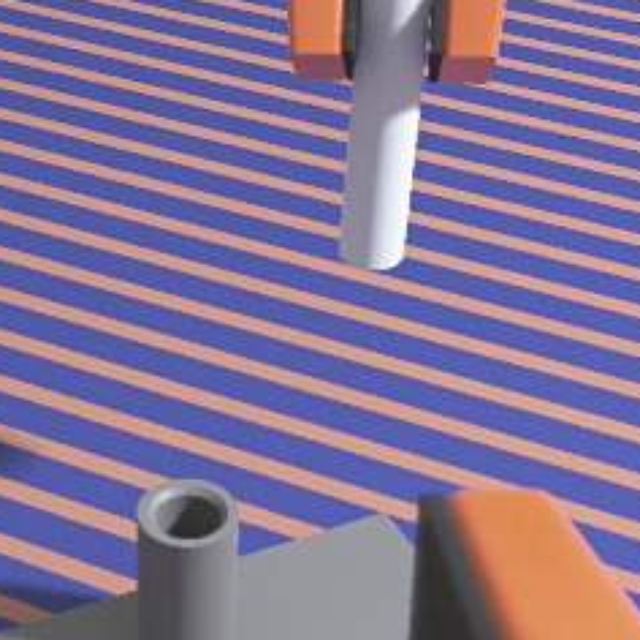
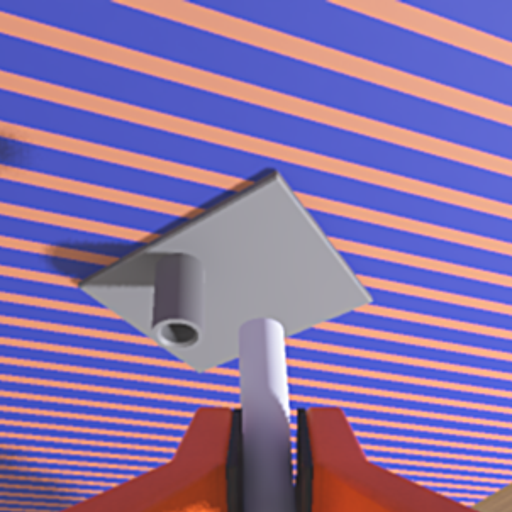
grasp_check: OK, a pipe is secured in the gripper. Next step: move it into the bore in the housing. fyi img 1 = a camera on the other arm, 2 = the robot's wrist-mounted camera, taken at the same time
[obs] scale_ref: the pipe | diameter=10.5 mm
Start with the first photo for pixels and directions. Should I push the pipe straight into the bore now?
Not yet. Move the pipe 27 mm left and 35 mm closer to the camera. Then guide it straight in.
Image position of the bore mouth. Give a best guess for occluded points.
(188, 512)
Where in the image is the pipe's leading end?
(370, 252)
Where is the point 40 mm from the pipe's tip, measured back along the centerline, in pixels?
(393, 23)
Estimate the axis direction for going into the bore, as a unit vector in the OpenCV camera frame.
[0.00, 0.75, 0.66]
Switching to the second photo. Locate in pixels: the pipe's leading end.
(260, 332)
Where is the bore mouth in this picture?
(177, 335)
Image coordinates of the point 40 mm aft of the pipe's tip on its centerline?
(268, 490)
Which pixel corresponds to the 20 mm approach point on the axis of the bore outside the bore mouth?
(176, 390)
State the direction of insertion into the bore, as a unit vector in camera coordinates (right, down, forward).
[-0.05, -0.87, 0.50]
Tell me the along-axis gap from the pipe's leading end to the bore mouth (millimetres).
28 mm
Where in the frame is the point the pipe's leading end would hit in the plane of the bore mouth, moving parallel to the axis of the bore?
(256, 246)
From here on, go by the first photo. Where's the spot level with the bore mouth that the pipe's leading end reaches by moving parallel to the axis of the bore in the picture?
(357, 386)
